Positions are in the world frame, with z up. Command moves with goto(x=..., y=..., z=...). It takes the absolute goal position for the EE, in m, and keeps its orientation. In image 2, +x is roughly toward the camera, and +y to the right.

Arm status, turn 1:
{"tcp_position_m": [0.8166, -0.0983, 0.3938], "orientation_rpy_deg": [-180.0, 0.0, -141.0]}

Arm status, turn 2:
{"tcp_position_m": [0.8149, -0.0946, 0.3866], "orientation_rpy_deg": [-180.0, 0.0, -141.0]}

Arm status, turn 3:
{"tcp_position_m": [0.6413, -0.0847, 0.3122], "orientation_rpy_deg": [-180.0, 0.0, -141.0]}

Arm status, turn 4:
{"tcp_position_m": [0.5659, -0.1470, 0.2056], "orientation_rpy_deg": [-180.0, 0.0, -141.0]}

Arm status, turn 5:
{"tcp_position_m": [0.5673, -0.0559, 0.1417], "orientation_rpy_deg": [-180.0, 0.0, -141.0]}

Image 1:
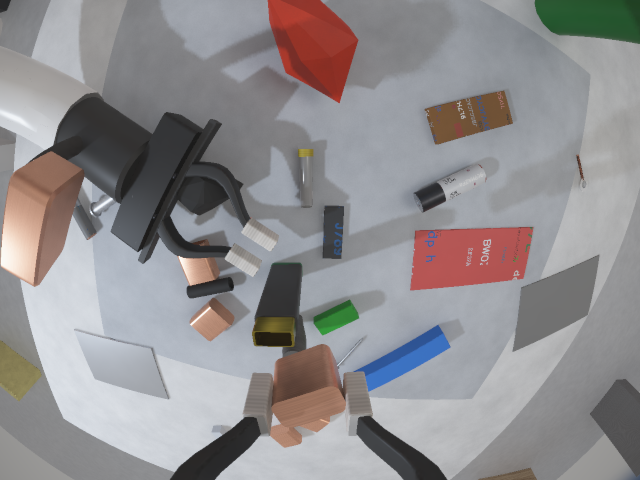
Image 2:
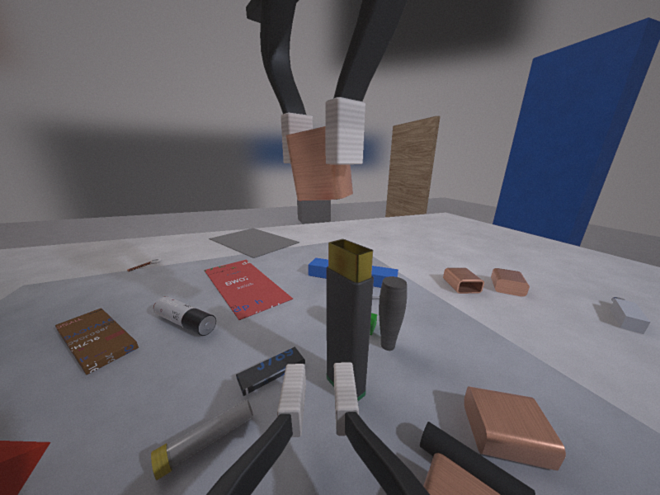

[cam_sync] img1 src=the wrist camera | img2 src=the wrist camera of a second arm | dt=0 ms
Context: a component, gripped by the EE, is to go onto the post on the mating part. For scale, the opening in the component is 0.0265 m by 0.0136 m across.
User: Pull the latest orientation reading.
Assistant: [-180.0, 0.0, -141.0]
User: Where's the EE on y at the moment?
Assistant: -0.0559 m
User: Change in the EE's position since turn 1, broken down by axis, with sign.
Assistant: [-0.2493, 0.0424, -0.2521]
